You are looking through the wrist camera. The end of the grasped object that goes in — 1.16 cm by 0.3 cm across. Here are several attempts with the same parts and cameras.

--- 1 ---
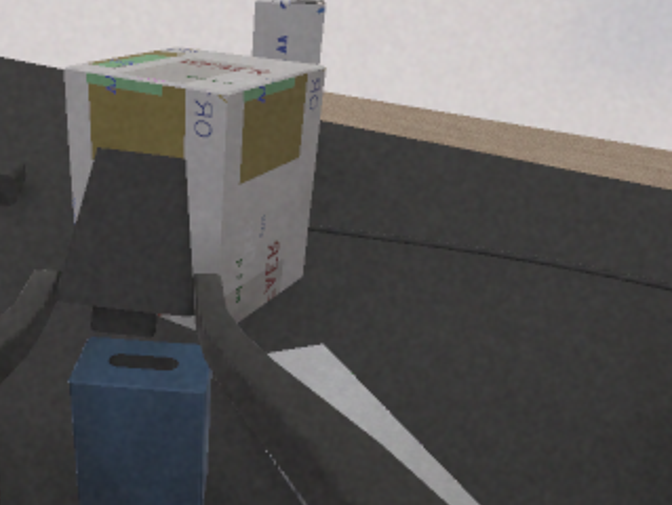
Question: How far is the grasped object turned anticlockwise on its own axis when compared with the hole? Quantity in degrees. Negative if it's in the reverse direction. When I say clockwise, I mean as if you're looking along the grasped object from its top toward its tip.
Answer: 7

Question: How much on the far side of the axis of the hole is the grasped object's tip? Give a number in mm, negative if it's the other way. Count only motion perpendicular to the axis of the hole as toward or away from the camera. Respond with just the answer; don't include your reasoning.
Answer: -0.7

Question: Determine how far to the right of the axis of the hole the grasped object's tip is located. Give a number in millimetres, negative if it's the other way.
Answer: -3.6

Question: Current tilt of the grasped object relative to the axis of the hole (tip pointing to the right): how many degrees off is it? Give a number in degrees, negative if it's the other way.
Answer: -8
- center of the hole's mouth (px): [143, 362]

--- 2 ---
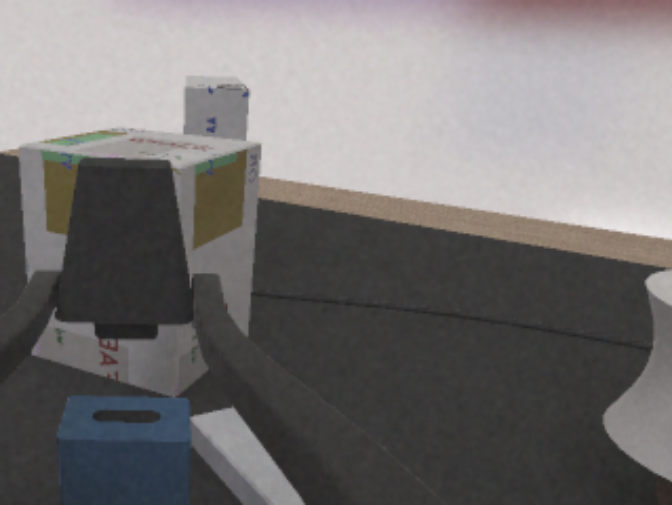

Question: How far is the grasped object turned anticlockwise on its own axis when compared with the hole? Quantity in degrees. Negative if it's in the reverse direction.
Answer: 0

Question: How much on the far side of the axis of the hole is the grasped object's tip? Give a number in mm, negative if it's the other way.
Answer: 0.0

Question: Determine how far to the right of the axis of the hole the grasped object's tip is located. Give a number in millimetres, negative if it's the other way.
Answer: 0.0

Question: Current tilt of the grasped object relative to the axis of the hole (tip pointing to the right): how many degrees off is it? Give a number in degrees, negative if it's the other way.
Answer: 0
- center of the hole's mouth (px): [126, 416]

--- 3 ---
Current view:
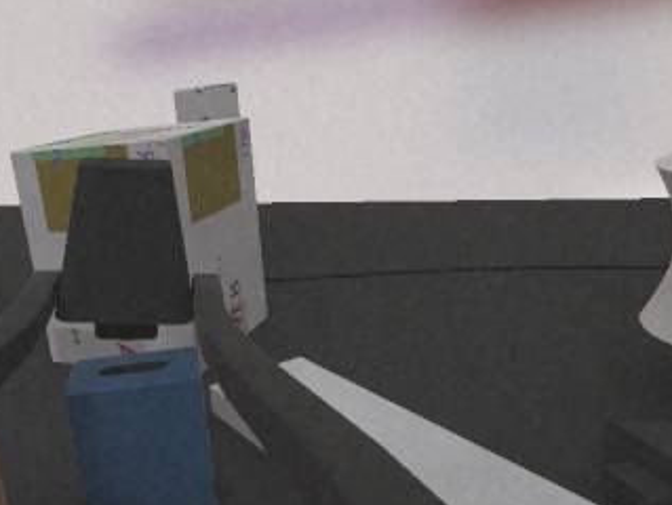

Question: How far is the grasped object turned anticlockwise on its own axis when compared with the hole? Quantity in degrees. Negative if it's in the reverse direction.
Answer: 0

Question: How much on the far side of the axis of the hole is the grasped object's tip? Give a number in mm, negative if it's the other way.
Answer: -1.8

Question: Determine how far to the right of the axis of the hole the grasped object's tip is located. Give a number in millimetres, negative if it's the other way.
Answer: -0.3

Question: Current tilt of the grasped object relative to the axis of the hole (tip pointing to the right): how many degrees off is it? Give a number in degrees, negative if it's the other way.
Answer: -8
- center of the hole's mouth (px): [133, 368]

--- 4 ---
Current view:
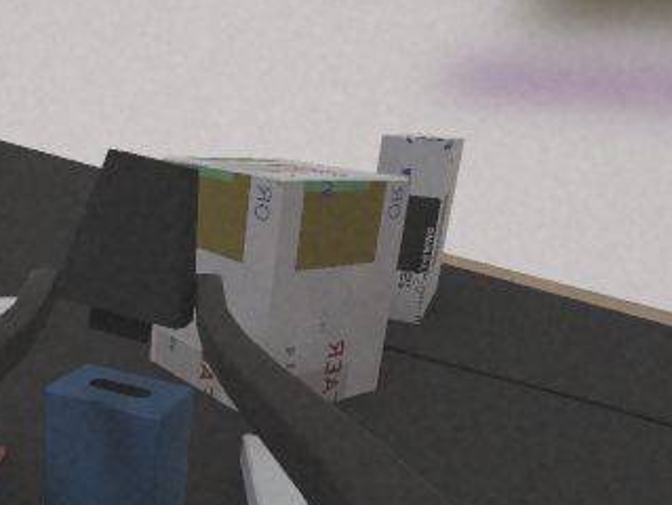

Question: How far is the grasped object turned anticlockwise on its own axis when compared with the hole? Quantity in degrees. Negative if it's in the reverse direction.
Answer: 10

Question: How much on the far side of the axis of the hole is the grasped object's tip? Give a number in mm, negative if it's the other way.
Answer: -4.3

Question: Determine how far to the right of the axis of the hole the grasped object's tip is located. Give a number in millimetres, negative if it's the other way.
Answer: -0.8

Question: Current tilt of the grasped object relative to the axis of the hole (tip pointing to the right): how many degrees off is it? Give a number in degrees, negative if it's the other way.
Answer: -9
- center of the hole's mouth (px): [120, 388]

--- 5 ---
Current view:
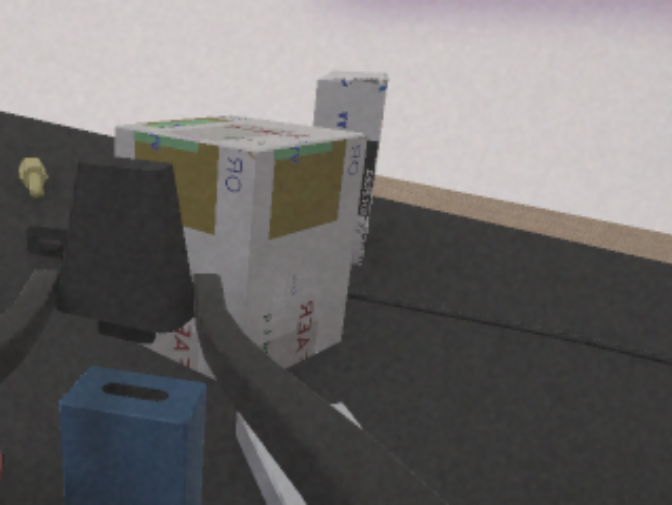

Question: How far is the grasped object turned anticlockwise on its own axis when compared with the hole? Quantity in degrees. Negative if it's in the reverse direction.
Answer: -10

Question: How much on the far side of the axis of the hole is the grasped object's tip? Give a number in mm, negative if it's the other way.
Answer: 0.2

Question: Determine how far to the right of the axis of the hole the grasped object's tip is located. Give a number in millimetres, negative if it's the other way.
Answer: -1.6

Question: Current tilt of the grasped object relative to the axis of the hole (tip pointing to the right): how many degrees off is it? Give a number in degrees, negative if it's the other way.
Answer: 0
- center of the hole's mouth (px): [134, 391]

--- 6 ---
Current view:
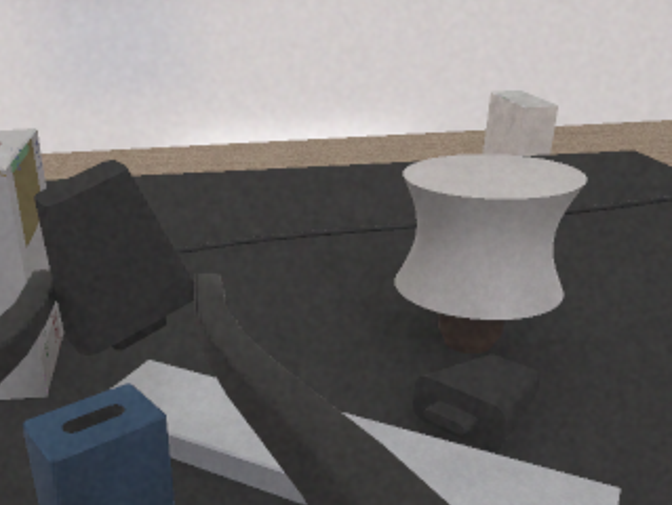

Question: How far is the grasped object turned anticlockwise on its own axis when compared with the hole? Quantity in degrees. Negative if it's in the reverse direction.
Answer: -4

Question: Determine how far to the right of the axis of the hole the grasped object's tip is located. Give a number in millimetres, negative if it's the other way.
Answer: 10.8

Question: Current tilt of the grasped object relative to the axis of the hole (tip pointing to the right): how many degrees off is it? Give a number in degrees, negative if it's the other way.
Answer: 13
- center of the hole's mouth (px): [93, 418]

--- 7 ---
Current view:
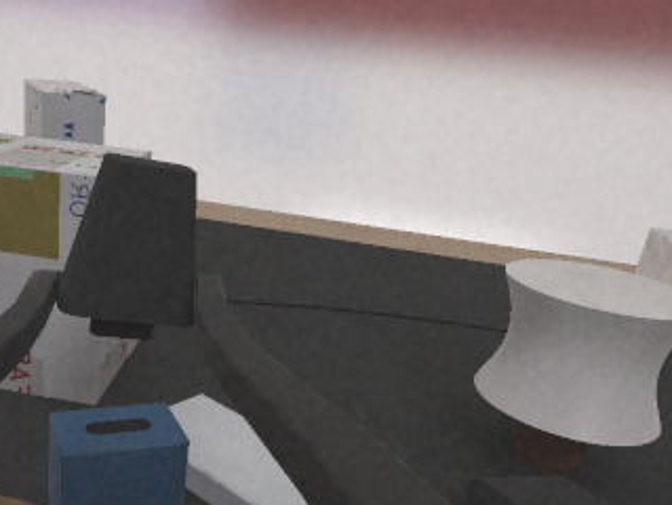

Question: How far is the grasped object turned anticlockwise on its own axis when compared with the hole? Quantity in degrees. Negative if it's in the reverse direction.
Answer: -5

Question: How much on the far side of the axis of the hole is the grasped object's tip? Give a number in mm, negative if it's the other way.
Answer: -1.6

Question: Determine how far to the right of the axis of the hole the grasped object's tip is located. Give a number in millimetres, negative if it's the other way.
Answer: -0.7

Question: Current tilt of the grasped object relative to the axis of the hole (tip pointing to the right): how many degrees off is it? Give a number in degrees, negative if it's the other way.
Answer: -6
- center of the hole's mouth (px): [118, 426]

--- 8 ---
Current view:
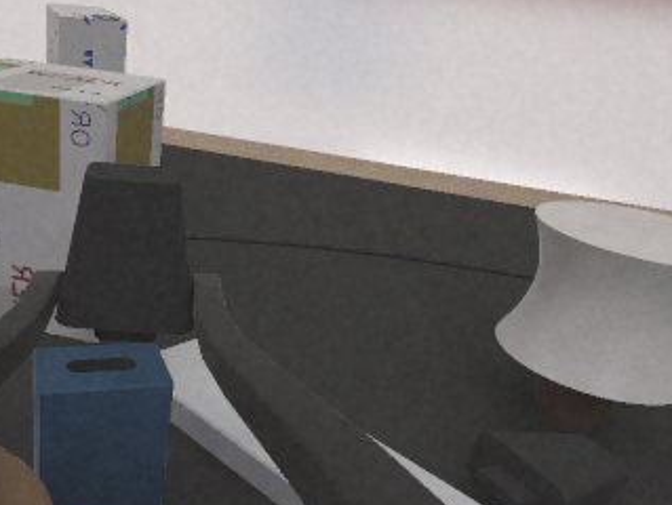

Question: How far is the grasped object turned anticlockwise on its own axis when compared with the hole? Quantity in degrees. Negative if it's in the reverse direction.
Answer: -15

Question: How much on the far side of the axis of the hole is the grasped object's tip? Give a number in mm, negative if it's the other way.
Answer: 0.2

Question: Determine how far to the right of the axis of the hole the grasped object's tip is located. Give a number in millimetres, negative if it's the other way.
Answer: 4.1

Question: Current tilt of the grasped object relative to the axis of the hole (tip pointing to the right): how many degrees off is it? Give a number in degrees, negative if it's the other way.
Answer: 0
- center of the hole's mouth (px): [101, 364]
